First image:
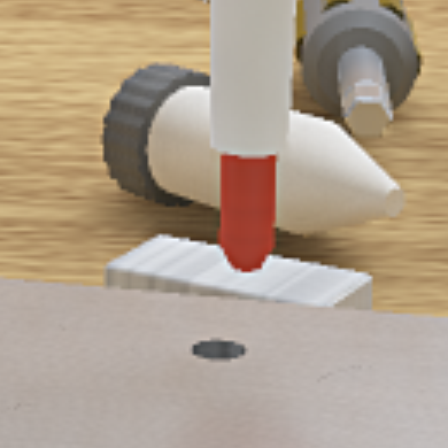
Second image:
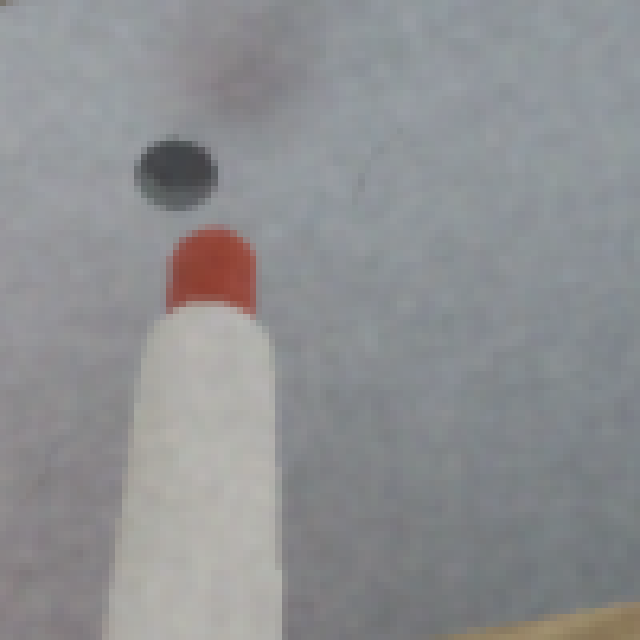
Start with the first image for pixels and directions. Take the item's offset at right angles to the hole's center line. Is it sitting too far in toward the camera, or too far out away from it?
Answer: Too far in toward the camera
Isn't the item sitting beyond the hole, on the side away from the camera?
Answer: No
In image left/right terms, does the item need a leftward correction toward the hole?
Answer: Yes
